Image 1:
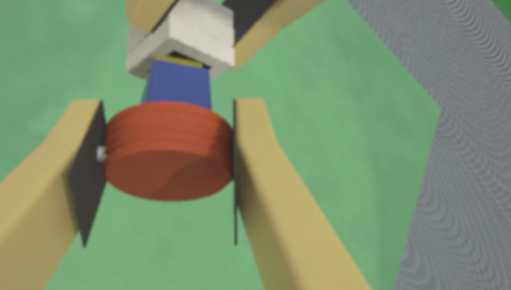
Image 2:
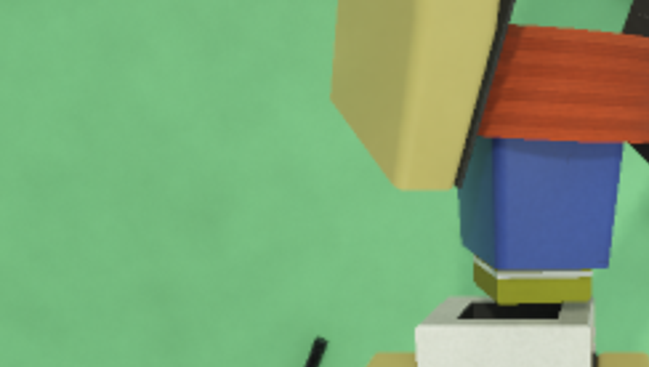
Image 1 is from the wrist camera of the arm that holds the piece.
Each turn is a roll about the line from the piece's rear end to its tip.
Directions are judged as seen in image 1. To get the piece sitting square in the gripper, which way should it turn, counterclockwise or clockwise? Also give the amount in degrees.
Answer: 18.2° counterclockwise
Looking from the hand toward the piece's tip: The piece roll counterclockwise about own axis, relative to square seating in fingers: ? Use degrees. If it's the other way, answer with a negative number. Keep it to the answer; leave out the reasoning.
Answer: -18.2
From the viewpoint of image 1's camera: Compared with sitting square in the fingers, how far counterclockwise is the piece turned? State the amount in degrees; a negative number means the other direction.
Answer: -18.2
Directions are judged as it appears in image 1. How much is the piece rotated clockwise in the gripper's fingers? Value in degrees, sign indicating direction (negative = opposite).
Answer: 18.2
